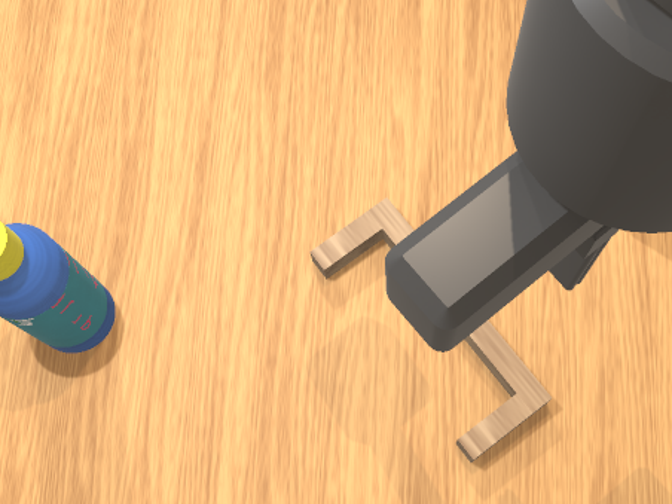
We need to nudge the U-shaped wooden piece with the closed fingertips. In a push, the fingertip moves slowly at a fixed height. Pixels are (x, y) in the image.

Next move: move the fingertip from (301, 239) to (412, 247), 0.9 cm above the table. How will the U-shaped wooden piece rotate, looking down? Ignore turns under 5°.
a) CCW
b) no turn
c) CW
c
